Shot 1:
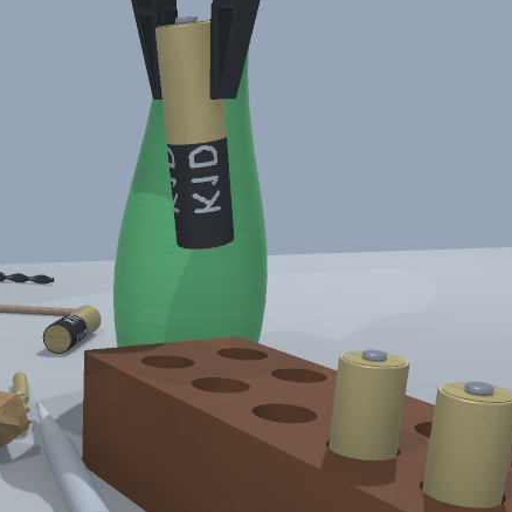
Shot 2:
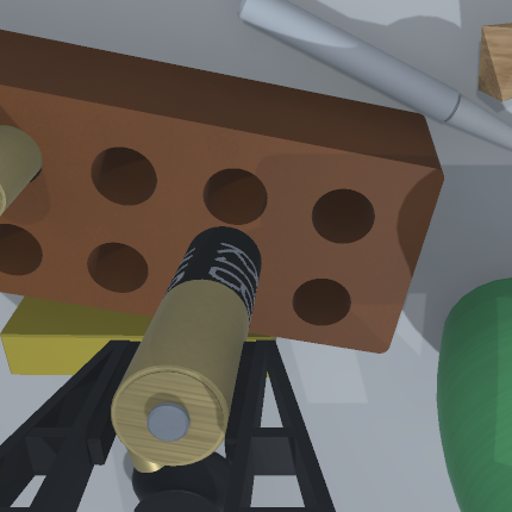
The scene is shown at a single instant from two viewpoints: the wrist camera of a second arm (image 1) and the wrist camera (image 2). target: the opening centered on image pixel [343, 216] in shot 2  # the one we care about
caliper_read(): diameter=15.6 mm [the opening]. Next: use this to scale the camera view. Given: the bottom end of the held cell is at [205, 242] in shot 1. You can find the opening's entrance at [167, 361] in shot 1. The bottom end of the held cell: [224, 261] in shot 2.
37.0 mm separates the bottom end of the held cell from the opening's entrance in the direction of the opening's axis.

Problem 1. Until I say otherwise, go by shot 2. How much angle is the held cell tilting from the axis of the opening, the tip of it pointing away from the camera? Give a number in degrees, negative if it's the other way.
11
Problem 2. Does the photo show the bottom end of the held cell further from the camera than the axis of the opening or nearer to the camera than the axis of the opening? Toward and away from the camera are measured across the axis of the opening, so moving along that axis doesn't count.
Nearer
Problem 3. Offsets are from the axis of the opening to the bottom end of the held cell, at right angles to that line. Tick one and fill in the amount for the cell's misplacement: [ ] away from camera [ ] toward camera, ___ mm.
Toward camera, 9 mm
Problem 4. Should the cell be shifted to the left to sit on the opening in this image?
No
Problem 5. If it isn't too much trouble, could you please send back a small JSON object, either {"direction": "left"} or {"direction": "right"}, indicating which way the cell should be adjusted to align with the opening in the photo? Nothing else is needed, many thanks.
{"direction": "right"}
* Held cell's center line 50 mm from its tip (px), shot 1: [186, 23]
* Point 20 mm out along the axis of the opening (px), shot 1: [171, 292]
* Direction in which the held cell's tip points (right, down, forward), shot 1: [0.12, 0.90, 0.42]
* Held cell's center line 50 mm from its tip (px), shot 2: [169, 418]
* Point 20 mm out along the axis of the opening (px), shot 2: [344, 262]
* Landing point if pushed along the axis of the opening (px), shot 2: [245, 174]
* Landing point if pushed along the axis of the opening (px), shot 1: [196, 386]
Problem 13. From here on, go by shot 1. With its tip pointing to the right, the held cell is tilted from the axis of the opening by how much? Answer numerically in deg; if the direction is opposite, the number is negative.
9
